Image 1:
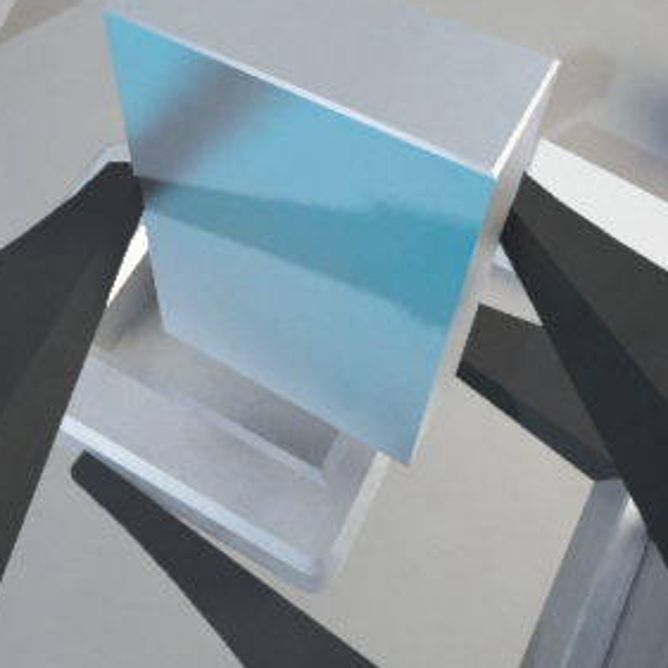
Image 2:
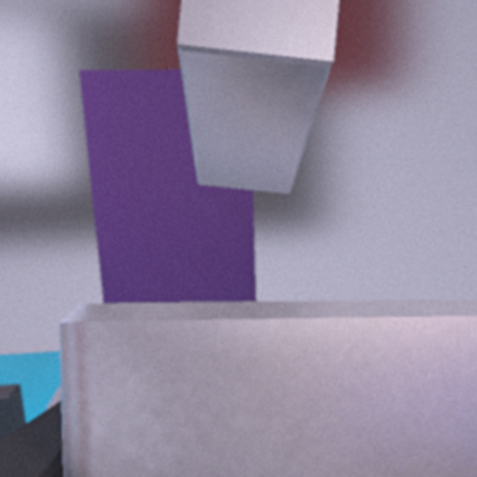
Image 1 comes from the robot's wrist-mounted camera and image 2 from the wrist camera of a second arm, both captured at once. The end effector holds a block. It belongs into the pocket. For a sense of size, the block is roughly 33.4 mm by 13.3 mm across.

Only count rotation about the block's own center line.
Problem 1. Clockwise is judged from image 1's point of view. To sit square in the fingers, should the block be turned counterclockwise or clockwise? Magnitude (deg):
Counterclockwise, 30.1 degrees
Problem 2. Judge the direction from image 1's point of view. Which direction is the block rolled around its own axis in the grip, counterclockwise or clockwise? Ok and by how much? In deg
Clockwise, 30.1 degrees
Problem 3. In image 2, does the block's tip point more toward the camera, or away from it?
Toward
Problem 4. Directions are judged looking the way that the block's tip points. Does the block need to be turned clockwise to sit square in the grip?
No
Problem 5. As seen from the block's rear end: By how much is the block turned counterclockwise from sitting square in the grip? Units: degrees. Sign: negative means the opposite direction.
-30.1
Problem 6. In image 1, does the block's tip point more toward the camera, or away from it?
Away
